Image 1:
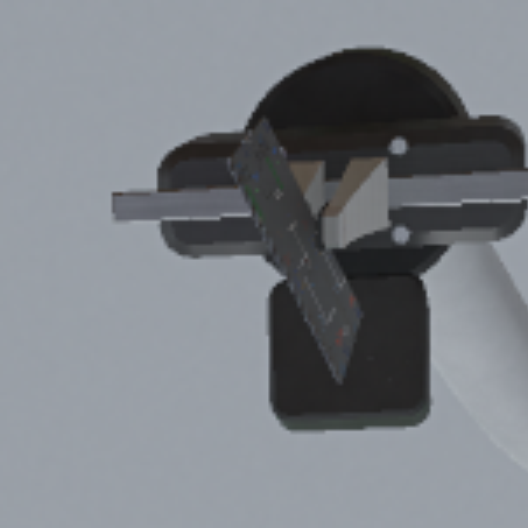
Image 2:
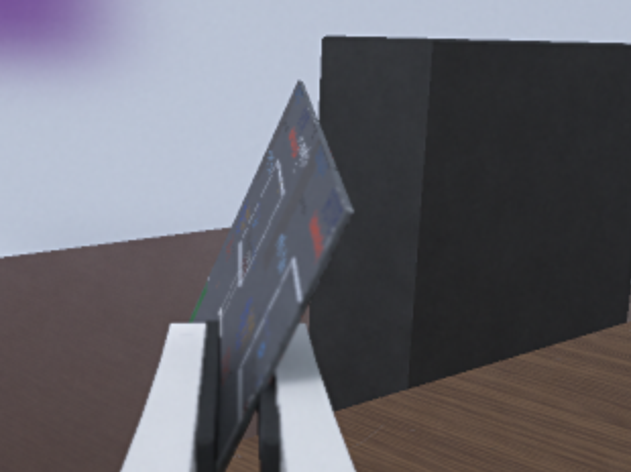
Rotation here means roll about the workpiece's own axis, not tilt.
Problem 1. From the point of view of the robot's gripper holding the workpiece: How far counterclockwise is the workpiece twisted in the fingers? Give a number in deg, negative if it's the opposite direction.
-24
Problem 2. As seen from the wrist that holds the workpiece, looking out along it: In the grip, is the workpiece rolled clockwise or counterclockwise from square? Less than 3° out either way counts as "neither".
Clockwise
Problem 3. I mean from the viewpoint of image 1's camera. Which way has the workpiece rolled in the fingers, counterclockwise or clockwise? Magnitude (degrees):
Counterclockwise, 24°
